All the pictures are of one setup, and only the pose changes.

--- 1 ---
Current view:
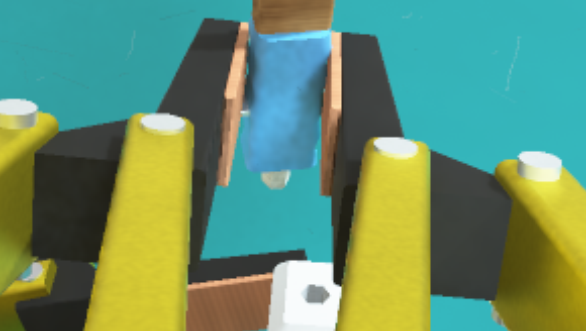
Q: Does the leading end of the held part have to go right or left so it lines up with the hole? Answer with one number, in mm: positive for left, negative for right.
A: -7.5
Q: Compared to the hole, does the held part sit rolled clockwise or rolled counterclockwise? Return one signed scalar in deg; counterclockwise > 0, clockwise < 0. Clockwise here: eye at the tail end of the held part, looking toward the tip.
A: 14
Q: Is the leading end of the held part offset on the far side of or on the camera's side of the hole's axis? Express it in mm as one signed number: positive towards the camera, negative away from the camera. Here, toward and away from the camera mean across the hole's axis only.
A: -0.6

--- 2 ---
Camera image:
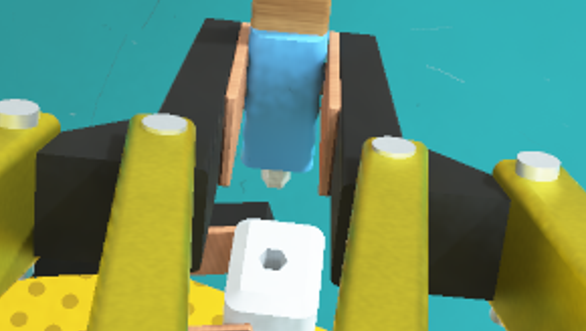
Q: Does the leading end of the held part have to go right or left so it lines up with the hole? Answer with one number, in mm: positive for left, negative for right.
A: -1.0
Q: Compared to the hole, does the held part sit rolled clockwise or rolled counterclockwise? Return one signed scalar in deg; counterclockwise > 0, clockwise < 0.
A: 2
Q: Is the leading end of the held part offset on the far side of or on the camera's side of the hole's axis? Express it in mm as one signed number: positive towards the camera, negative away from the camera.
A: 2.0

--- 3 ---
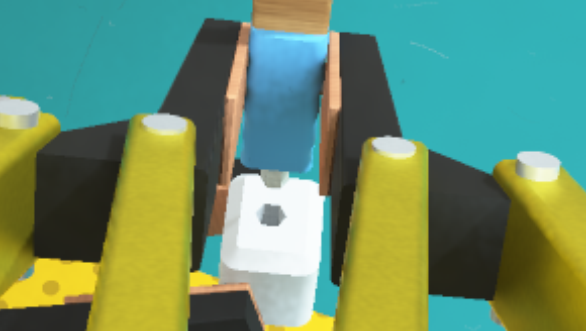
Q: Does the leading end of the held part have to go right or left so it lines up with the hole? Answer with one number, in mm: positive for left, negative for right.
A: 0.0
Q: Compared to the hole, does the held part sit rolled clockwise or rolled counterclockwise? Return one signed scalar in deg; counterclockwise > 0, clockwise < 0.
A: 0
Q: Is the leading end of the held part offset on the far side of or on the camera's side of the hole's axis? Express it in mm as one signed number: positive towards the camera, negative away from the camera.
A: 0.0

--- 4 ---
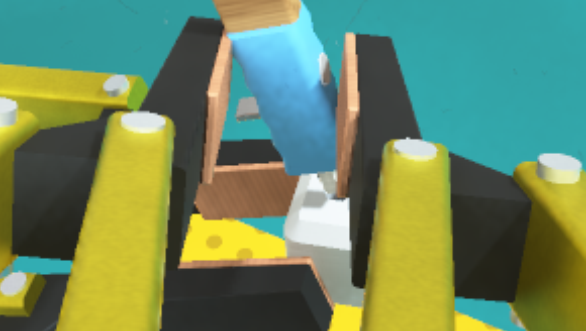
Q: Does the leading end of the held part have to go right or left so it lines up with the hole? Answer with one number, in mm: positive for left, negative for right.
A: -0.5
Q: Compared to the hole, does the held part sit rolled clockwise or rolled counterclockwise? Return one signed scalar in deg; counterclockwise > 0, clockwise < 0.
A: 6
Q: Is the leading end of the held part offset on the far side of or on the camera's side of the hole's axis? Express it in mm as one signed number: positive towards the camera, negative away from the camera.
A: 2.0

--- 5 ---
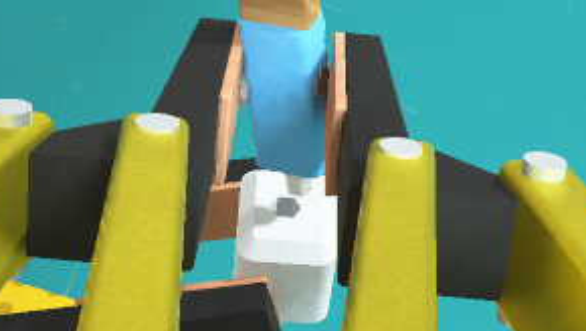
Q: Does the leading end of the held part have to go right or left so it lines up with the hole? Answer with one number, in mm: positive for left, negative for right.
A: 1.7
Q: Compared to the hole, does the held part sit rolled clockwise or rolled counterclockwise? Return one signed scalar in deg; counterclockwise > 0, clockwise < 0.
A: -20
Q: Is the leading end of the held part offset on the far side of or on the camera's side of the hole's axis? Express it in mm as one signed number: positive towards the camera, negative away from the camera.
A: 1.2

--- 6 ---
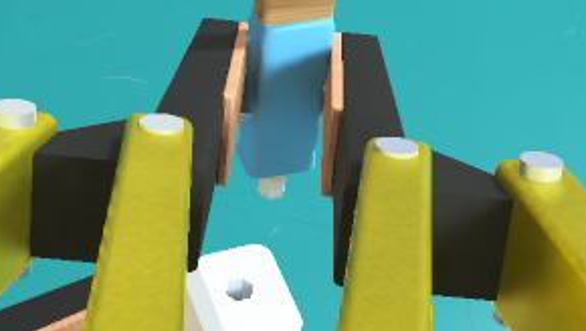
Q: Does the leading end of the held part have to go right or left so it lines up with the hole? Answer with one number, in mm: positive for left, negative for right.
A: 3.3
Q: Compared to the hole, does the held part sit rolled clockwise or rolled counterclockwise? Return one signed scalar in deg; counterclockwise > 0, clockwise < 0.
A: -1
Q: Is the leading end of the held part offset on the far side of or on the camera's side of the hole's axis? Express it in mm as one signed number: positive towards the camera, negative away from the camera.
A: -3.9
